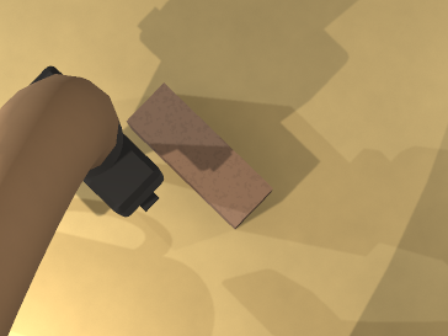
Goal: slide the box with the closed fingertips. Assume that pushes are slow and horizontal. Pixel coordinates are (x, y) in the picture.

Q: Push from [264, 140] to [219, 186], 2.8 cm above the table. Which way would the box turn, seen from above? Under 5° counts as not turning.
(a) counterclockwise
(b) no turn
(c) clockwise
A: c
